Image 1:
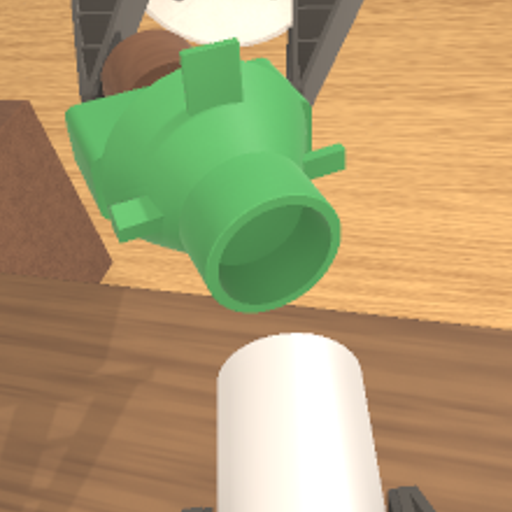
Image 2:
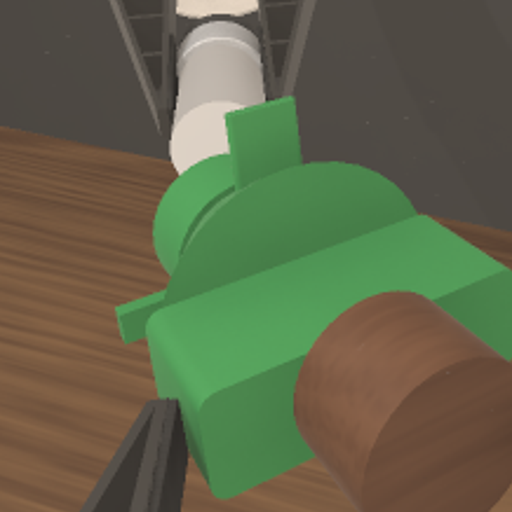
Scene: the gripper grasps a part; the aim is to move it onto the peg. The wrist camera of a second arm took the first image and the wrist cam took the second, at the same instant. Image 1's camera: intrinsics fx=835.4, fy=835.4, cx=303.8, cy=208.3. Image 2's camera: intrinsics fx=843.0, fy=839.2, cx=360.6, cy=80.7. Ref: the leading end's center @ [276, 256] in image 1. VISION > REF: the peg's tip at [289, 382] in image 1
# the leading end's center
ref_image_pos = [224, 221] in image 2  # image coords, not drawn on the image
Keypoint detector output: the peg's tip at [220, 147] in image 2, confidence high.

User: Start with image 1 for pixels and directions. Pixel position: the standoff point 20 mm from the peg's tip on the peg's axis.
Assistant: [282, 295]
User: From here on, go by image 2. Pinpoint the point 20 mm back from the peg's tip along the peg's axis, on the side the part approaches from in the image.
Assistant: [220, 183]
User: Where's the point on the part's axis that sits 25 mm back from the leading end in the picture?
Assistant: [276, 274]
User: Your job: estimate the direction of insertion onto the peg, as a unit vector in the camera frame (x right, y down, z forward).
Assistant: [-0.15, -0.31, 0.94]
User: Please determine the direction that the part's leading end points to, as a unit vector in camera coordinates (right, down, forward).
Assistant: [-0.50, -0.24, 0.83]
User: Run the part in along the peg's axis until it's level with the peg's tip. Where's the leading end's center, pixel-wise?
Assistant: [224, 156]
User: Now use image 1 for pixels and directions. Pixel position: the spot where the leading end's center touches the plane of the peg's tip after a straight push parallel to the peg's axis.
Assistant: [287, 392]
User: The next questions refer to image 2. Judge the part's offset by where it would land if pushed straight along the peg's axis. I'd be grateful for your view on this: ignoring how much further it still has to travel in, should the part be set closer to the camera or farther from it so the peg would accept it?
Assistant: closer
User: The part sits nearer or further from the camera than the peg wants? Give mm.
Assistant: Further, 2 mm.
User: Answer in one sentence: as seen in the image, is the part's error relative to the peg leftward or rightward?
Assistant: Its error is rightward.
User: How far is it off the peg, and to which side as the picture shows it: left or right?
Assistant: 1 mm to the right
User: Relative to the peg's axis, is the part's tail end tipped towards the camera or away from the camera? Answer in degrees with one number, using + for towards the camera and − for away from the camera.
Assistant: 3
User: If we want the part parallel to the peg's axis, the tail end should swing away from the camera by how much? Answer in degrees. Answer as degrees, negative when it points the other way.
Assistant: 3
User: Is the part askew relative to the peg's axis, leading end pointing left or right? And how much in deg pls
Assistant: left, 21°
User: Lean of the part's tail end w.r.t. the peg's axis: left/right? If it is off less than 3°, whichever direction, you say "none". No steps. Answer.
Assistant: right
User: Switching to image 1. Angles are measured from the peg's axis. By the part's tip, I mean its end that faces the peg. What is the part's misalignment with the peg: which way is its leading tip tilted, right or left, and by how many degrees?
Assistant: Right, 21 degrees
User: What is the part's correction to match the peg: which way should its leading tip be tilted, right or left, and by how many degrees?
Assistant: Left, 21 degrees
